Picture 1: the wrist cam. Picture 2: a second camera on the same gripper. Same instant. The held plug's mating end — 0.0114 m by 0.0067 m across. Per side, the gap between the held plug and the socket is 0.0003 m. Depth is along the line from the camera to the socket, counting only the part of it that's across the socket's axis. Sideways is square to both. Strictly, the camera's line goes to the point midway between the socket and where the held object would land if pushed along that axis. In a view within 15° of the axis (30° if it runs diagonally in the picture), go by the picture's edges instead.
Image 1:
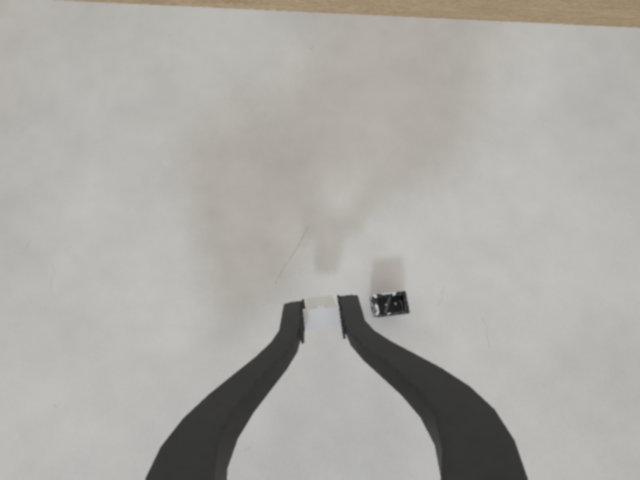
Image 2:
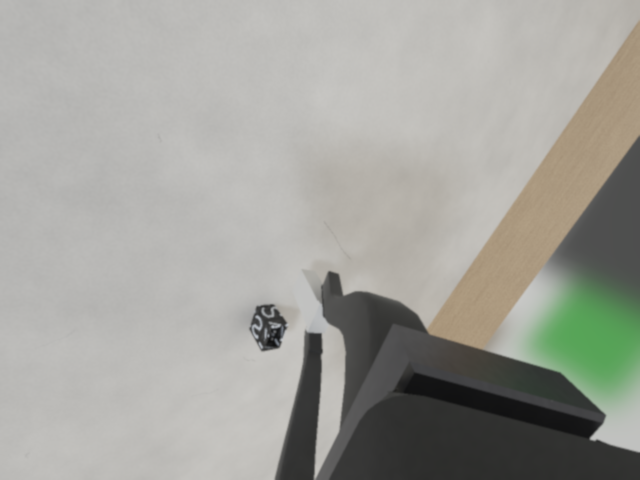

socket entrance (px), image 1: (391, 304)
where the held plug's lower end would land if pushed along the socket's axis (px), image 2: (302, 279)
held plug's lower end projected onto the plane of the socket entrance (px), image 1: (320, 304)
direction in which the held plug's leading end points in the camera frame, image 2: [-0.33, -0.45, 0.83]
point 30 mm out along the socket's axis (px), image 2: (308, 391)

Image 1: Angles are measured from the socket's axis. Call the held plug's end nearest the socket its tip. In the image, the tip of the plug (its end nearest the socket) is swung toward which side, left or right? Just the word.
left

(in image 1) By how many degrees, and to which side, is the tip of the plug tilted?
4° to the left

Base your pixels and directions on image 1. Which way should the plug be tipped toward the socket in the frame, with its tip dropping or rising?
dropping

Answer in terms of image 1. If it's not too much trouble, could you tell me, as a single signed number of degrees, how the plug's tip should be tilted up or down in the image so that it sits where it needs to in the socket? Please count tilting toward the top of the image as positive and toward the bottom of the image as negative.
-13°
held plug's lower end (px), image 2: (303, 280)
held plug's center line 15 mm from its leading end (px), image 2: (314, 302)
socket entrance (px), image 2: (274, 337)
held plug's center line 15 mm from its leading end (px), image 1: (321, 312)
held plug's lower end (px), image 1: (320, 304)
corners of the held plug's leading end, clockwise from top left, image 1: (306, 298), (332, 295), (334, 310), (308, 313)
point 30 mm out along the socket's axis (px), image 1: (408, 301)

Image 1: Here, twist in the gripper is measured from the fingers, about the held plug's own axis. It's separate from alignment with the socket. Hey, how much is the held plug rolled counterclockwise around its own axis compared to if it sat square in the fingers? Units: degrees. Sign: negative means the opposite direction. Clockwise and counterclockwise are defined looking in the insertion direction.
-1
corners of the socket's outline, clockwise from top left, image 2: (271, 328), (285, 326), (278, 346), (264, 349)
